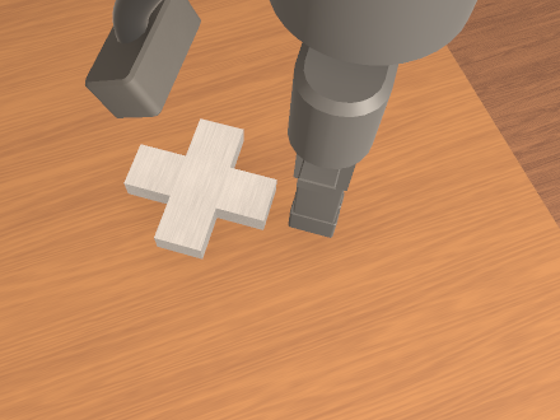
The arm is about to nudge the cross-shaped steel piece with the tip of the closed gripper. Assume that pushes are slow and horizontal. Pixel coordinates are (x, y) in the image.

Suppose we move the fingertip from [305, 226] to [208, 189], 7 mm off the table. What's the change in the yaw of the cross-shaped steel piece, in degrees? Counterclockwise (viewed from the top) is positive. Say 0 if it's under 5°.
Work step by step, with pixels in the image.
In the image, it goes mostly left.
The center of mass is at [201, 186].
The push's line passes through the center of mass.
Pushing left, through the center of mass, slides it with almost no turn.
Answer: 0
